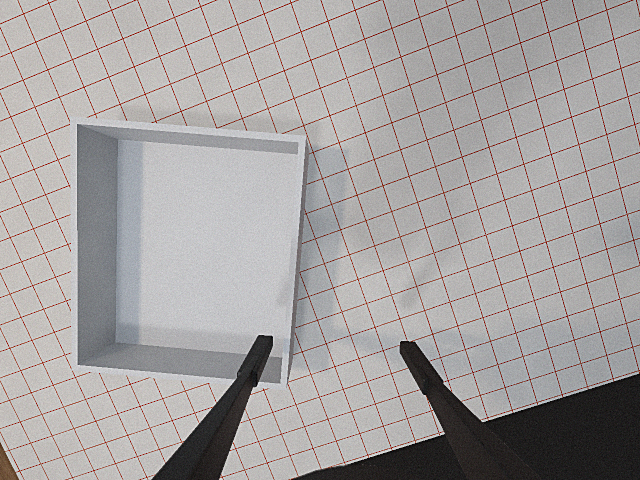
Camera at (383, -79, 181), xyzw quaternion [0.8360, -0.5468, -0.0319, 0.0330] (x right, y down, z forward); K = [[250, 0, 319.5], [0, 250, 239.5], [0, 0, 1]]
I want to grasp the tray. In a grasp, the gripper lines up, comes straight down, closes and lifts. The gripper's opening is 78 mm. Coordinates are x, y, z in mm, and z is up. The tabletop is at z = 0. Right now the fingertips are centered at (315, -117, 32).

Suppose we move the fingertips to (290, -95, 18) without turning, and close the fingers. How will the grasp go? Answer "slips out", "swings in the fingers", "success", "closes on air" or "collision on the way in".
success

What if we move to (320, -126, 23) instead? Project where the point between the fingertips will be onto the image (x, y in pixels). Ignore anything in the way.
(351, 335)

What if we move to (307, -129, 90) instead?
(361, 448)

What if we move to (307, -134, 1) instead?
(350, 340)

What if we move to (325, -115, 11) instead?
(337, 314)

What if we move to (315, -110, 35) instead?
(325, 341)

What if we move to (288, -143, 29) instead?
(354, 393)

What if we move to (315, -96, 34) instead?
(303, 331)
